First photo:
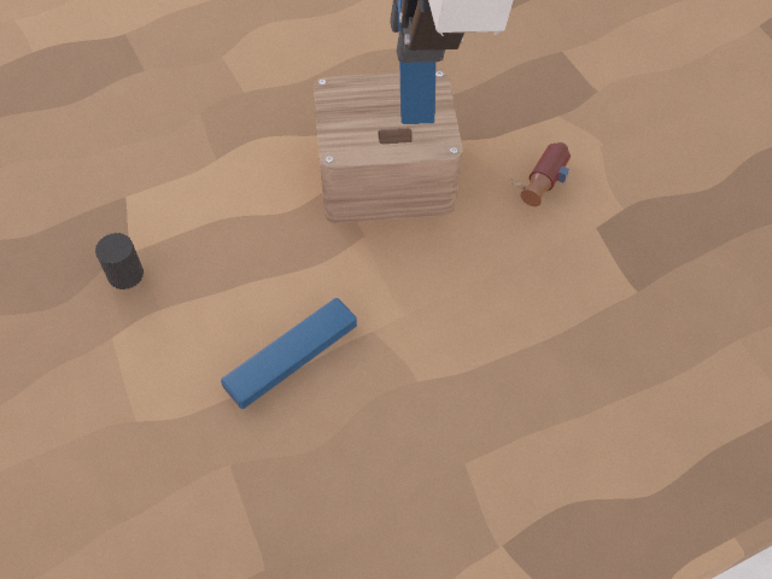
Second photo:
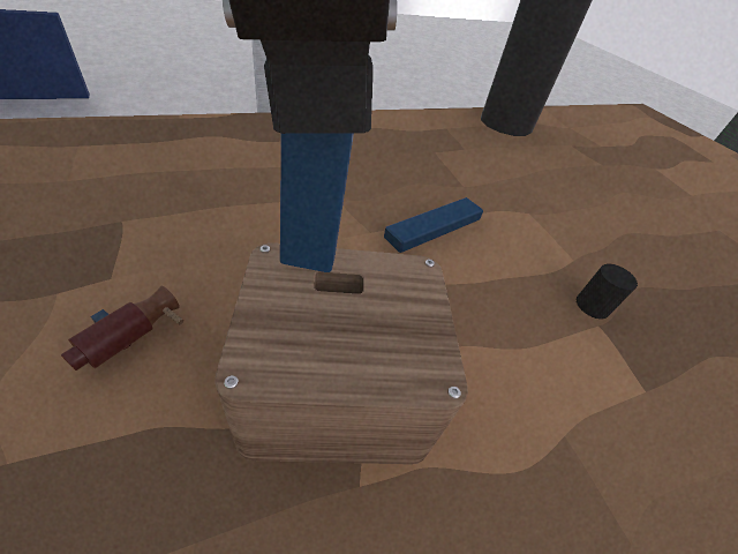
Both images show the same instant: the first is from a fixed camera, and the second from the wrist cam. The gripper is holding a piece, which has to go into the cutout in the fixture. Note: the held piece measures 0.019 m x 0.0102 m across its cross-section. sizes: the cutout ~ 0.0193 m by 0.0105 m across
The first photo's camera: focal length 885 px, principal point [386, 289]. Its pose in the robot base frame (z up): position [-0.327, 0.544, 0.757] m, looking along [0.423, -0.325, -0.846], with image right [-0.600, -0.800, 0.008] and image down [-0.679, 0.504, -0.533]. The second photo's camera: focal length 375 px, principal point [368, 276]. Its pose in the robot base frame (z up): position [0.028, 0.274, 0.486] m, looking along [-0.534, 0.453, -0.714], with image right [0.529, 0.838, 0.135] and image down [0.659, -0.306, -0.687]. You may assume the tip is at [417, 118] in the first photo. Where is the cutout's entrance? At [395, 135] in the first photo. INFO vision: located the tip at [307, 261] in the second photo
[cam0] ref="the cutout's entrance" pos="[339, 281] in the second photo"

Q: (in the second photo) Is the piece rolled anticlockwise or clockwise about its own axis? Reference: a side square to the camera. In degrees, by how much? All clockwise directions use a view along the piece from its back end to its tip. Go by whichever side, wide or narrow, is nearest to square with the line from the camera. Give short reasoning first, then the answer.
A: Across its tip, its midline runs from [285, 256] to [330, 265]
Square to the camera, that would run from [284, 259] to [330, 263]
So it's rolled about 9° clockwise
Answer: clockwise, 9°

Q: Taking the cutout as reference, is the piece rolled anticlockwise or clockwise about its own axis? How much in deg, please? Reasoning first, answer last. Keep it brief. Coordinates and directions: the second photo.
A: Across its tip, its midline runs from [285, 256] to [330, 265]
Matched to the cutout, that would run from [284, 258] to [330, 263]
So it's rolled about 7° clockwise
Answer: clockwise, 7°

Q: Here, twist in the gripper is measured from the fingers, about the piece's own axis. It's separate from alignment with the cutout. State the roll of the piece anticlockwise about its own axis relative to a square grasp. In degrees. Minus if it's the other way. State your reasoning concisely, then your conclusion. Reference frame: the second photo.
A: Across its tip, its midline runs from [285, 256] to [330, 265]
Square in the fingers, that would run from [284, 259] to [330, 262]
So it's rolled about 9° clockwise
Answer: -9

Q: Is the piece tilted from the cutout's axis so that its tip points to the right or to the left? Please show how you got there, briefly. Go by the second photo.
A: Tip at [307, 261]
30 mm back along its center line: [313, 192]
If it were straight, that would be at [309, 192]
The difference has a component of 3.9 px to the right
At about 3.24 px/mm, that's 3.9 / 3.24 = 1.2 mm
Its back end leans asin(1.2 / 30) = 2° that way, so its tip points to the left
Answer: left

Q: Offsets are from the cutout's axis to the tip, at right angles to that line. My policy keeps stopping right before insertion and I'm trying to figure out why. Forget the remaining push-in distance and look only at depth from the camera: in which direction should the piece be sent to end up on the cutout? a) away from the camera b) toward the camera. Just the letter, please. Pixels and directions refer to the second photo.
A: a

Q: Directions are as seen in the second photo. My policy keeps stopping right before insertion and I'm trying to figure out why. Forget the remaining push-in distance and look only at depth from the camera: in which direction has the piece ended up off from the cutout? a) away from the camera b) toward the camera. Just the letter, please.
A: b
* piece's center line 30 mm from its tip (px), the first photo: [417, 79]
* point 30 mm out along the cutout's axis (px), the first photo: [396, 98]
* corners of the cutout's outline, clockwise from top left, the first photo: [377, 130], [411, 127], [413, 141], [379, 144]
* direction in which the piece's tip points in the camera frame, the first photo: [0.03, 0.53, 0.85]
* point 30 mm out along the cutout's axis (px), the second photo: [346, 222]
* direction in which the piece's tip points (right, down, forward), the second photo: [-0.17, 0.68, 0.71]
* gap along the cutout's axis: 11.4 mm
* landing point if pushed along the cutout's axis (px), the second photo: [307, 282]
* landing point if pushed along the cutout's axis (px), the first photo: [417, 132]
